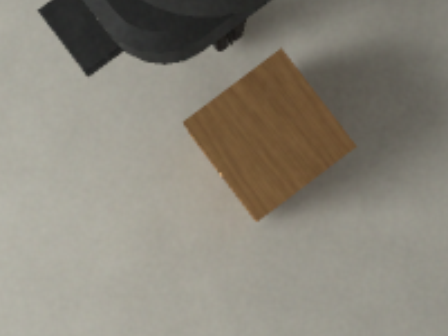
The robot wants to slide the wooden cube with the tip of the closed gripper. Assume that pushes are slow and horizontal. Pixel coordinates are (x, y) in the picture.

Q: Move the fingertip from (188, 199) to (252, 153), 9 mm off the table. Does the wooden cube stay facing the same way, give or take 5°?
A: Yes
